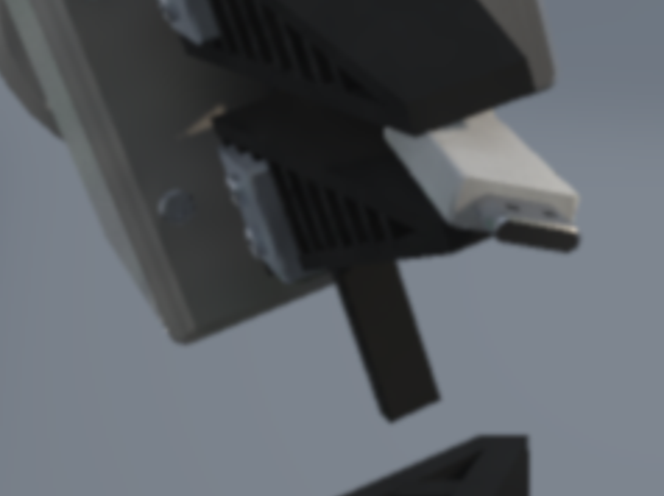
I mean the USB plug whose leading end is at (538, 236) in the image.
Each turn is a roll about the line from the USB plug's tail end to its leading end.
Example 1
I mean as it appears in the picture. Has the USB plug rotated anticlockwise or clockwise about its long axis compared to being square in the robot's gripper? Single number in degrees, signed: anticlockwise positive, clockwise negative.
-30
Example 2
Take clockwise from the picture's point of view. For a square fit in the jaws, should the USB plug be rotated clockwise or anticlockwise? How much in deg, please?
anticlockwise, 30°
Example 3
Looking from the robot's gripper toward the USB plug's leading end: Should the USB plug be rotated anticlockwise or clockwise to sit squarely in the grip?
clockwise
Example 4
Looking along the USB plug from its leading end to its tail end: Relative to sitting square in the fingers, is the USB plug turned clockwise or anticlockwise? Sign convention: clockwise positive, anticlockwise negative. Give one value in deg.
30
